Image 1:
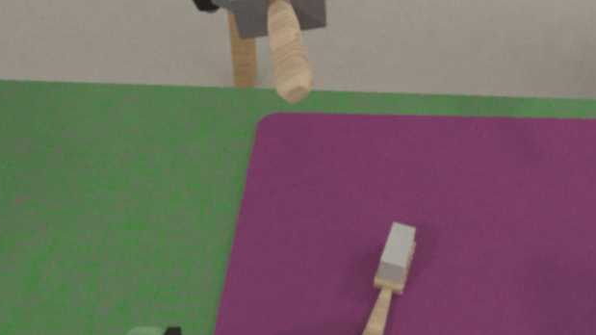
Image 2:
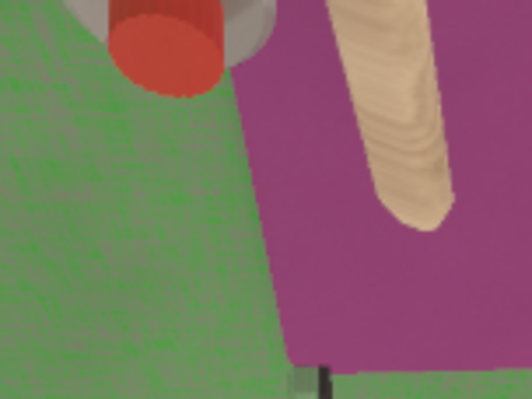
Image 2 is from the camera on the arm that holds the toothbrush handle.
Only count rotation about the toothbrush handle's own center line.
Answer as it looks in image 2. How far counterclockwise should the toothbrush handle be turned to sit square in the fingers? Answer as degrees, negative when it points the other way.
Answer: 22

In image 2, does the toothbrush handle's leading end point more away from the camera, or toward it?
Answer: away
